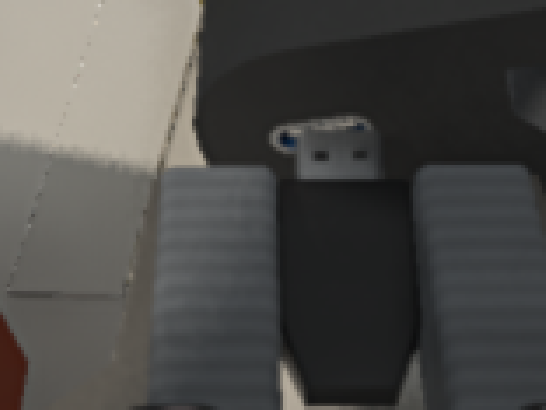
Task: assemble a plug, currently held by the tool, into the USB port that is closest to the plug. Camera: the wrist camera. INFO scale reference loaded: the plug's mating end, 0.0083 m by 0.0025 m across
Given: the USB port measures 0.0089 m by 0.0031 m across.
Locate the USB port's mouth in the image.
(321, 134)
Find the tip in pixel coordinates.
(338, 136)
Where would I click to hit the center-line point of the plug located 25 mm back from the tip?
(350, 363)
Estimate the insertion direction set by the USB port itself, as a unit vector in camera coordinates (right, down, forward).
[0.05, -0.86, 0.51]
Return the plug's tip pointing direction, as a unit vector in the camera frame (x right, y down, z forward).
[0.00, -0.84, 0.54]
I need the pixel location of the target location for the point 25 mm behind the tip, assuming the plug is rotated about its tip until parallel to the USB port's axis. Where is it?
(333, 367)
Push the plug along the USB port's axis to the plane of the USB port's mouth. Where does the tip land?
(339, 110)
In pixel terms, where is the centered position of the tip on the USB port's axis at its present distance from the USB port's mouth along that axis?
(320, 160)
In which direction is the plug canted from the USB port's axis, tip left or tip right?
left
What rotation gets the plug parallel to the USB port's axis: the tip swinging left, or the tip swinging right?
right
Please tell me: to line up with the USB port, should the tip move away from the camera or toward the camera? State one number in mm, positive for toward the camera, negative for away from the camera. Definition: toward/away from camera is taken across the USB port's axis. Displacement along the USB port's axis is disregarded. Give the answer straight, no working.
-3.7
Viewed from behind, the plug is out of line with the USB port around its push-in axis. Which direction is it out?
Clockwise
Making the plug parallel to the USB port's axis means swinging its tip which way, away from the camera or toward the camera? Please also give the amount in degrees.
toward, 2 degrees
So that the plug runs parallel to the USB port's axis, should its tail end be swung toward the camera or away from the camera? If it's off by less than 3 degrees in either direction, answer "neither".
neither
